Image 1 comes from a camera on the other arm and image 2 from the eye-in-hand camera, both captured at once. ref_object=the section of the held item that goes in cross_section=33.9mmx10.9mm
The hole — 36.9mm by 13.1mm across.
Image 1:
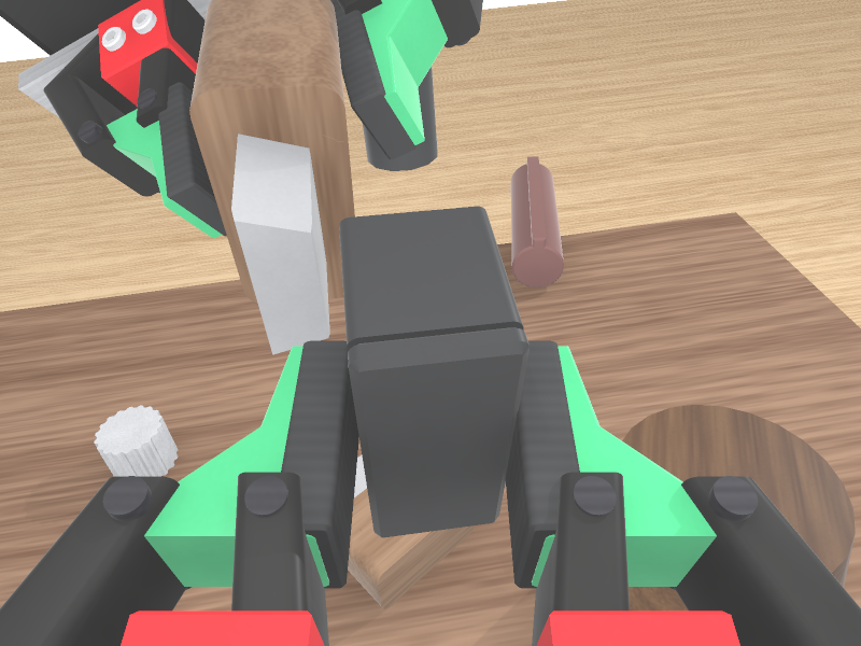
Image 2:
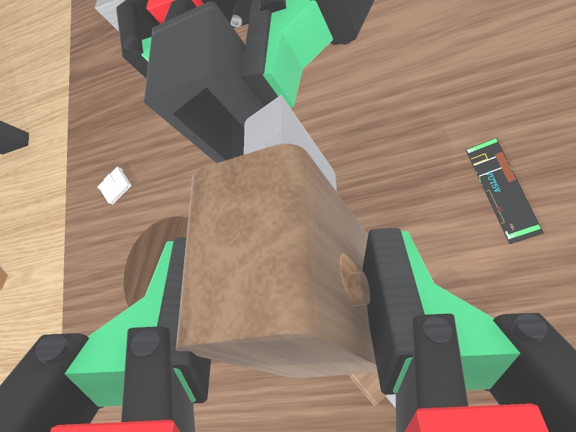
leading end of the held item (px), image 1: [288, 293]
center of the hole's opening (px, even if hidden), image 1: [416, 323]
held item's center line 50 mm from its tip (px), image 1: [288, 117]
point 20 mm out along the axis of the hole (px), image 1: [402, 240]
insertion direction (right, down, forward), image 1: [0.14, 0.73, -0.66]
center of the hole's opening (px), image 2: [224, 135]
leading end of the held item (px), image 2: [291, 142]
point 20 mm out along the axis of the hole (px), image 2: [223, 200]
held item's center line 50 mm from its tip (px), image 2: [298, 350]
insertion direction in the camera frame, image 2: [-0.05, -0.91, 0.41]
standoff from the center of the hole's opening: 9 mm
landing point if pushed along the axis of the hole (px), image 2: [289, 113]
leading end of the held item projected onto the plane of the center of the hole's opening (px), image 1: [287, 334]

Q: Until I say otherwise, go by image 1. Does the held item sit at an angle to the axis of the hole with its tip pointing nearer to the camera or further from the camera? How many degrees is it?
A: further, 3°

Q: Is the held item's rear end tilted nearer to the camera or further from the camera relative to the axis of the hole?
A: nearer

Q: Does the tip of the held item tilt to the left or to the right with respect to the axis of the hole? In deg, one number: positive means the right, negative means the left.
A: 0

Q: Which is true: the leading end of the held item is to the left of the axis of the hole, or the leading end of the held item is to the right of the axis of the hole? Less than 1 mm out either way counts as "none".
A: left

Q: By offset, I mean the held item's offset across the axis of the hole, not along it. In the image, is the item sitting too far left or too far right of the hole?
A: Left

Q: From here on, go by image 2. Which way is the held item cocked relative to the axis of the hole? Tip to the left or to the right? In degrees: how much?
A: right, 2°

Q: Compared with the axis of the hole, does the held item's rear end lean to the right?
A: no
